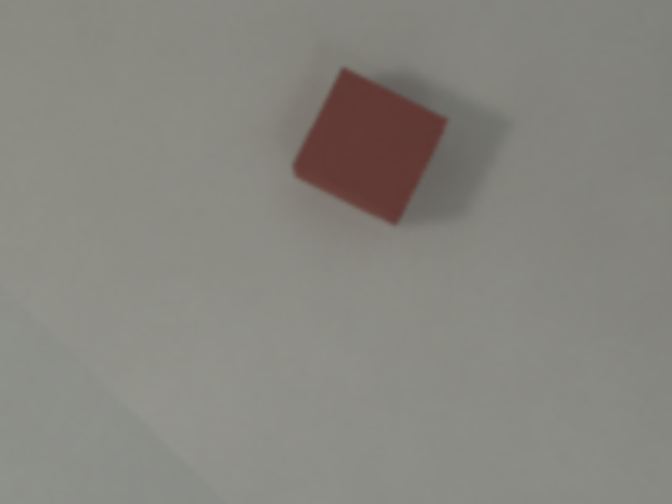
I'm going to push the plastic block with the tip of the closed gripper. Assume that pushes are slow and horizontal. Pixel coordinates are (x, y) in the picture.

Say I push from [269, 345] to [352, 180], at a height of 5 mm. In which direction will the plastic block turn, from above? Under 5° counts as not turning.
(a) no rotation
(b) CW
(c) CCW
a
